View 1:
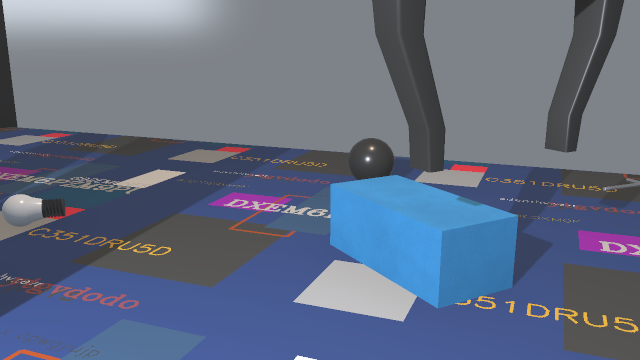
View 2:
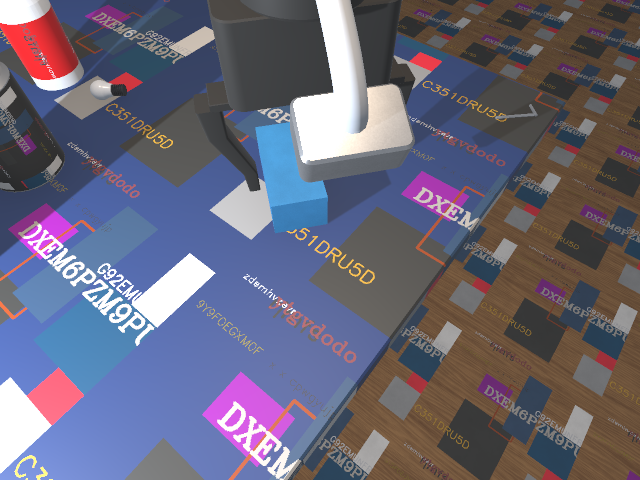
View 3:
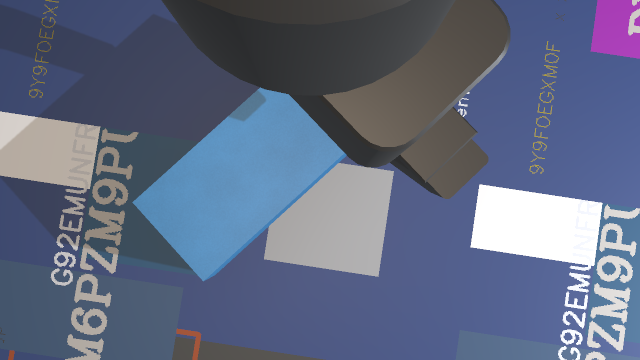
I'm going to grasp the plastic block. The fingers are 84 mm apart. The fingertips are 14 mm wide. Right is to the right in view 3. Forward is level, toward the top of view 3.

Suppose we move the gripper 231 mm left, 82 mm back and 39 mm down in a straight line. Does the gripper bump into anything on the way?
No
